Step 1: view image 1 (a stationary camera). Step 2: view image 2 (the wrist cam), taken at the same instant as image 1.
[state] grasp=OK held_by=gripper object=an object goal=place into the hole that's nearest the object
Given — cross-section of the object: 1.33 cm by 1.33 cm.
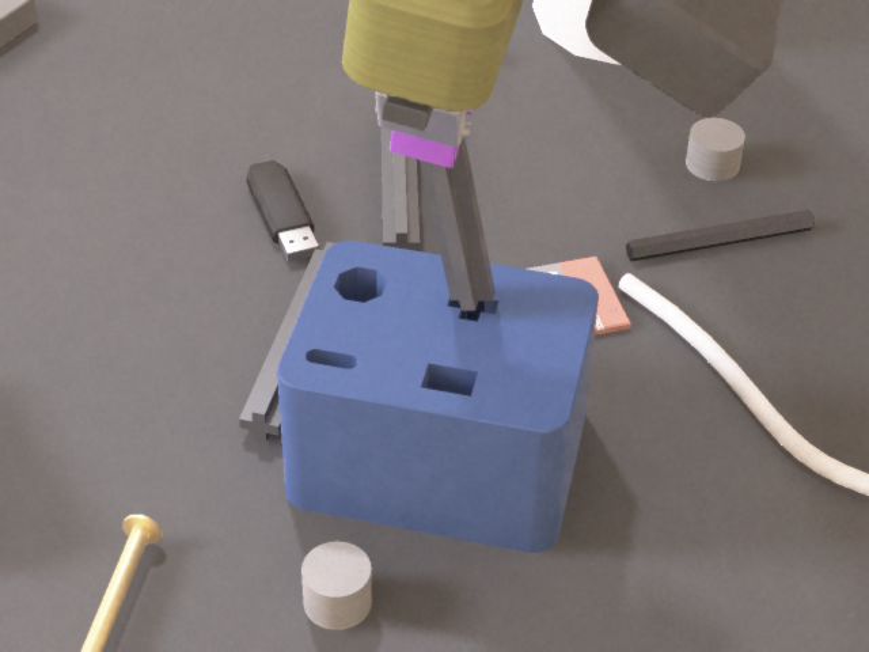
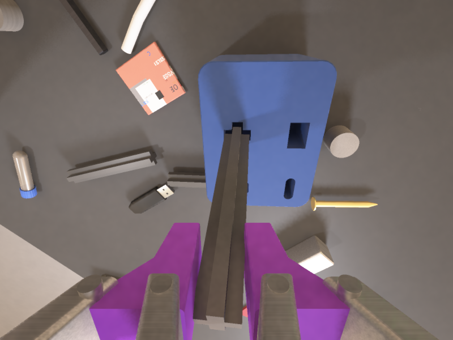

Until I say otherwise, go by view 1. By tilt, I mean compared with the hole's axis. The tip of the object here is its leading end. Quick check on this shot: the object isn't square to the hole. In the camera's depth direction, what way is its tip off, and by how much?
Toward the camera, 4.2°
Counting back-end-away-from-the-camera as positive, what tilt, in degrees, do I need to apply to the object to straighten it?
-4.2 degrees
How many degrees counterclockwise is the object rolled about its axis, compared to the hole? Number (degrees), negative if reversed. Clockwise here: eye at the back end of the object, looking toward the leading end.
-0.6
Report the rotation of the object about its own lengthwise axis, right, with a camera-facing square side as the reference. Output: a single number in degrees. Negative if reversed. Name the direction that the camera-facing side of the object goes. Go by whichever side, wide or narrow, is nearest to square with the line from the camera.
-20.2
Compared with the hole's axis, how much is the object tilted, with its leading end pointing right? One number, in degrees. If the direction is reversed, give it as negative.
11.2
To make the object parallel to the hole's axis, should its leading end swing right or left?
Left
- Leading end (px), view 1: (473, 296)
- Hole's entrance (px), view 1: (473, 303)
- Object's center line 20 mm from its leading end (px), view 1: (462, 244)
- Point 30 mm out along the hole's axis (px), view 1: (476, 229)
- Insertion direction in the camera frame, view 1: [-0.02, 0.72, 0.70]
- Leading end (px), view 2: (236, 137)
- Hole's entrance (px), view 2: (237, 135)
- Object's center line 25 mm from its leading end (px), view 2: (233, 168)
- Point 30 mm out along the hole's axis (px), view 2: (235, 160)
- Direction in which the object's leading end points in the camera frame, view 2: [0.10, -0.67, 0.73]
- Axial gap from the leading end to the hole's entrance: 3 mm
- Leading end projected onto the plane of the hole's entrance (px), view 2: (237, 135)
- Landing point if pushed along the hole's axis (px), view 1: (472, 303)
